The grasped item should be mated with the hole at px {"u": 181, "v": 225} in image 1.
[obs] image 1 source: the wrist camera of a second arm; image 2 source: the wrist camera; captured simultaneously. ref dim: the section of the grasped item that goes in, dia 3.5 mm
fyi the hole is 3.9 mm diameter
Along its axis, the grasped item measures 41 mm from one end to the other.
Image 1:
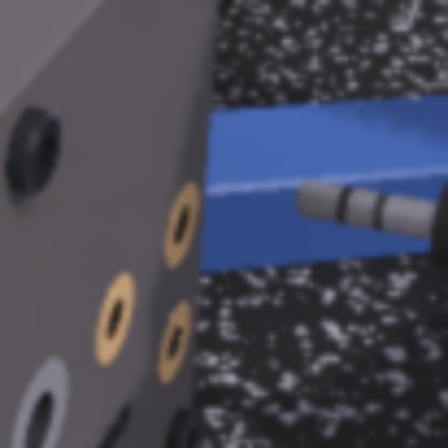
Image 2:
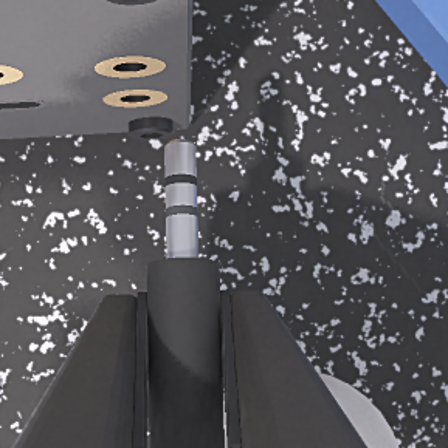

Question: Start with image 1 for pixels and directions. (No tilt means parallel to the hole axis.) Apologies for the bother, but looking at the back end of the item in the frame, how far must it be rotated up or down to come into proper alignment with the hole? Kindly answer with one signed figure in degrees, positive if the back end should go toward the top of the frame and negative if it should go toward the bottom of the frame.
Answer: -4°
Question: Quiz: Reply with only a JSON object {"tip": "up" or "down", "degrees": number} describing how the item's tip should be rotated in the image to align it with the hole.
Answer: {"tip": "up", "degrees": 4}
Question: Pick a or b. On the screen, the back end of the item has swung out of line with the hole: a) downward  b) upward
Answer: b
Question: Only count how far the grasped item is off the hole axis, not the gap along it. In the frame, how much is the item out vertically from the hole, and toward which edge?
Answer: 5 mm, toward the top edge
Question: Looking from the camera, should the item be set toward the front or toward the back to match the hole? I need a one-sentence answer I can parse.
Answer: It should be set toward the front.
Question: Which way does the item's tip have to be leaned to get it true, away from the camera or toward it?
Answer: Toward
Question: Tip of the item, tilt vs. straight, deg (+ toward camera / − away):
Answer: -5°
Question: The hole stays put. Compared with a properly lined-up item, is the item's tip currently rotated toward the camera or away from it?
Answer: The tip is rotated 5° away from the camera.
